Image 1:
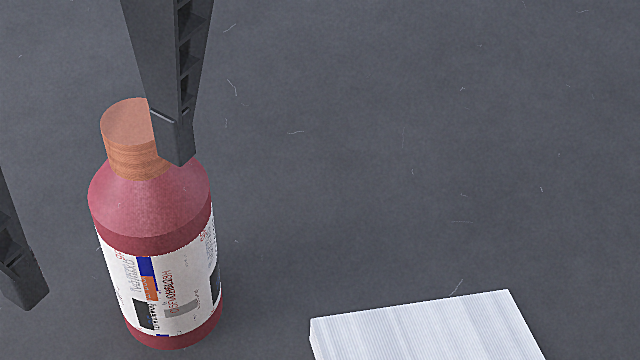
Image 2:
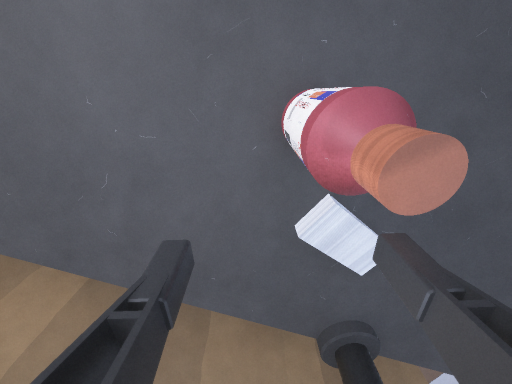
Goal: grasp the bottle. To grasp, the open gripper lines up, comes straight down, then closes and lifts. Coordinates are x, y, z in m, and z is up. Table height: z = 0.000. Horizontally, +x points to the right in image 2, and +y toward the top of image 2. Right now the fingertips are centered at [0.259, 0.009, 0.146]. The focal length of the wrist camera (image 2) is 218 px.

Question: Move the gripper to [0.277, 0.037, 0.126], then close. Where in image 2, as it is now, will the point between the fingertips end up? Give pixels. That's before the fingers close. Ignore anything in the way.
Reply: [324, 160]

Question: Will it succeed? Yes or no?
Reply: No
